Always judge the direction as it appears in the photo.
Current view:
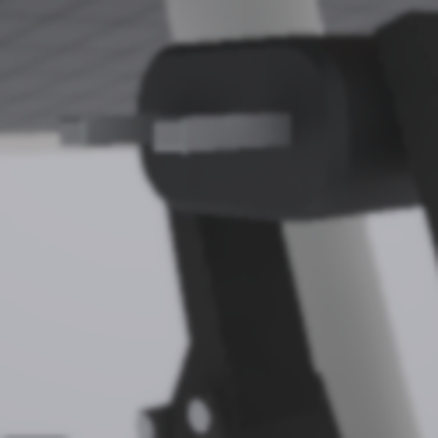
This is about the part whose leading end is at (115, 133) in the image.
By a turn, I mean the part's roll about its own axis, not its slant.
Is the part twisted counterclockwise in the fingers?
no
